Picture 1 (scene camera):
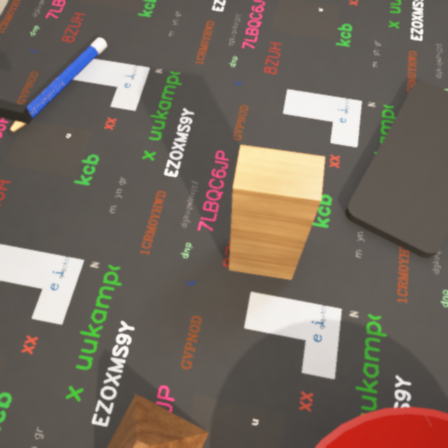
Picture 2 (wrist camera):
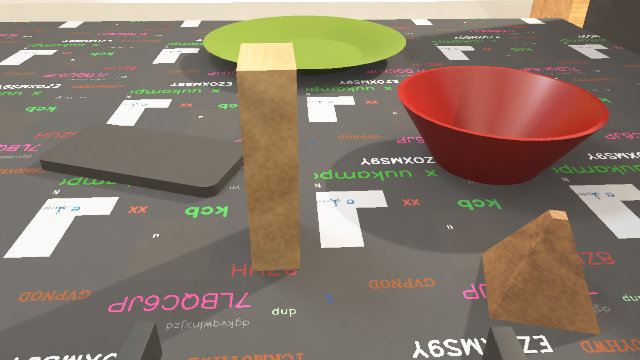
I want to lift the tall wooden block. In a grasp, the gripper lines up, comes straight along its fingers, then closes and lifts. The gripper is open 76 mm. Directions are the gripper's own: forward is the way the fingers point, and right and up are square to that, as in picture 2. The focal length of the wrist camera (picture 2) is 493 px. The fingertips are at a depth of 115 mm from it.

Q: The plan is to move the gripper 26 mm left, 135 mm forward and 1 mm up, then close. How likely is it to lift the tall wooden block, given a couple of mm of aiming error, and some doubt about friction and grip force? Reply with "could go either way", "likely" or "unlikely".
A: could go either way

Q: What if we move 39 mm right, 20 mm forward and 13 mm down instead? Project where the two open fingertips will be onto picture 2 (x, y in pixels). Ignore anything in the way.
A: [324, 316] and [595, 320]

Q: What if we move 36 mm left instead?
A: [4, 336] and [329, 340]

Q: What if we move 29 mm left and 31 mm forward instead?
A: [89, 252] and [353, 255]
